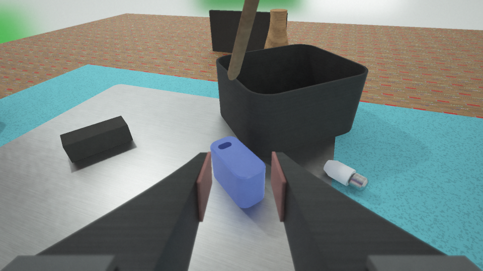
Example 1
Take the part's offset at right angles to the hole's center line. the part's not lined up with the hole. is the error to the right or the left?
to the right

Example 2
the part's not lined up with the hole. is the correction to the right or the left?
to the left

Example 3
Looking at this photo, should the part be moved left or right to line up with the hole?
It should be moved left.

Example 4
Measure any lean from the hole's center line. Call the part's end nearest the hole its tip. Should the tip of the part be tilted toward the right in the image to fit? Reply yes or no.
yes

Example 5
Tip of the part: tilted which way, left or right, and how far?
15° to the left

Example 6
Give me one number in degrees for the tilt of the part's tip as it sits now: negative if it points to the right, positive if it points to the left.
+15°

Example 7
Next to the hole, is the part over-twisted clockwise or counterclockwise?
counterclockwise

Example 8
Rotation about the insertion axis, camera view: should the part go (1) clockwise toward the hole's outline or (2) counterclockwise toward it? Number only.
1

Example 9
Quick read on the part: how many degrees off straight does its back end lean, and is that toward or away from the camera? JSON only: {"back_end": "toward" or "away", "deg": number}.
{"back_end": "toward", "deg": 7}

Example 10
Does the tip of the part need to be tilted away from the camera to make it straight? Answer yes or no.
no

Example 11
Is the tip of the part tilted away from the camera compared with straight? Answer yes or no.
yes

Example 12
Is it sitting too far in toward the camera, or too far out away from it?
Too far in toward the camera
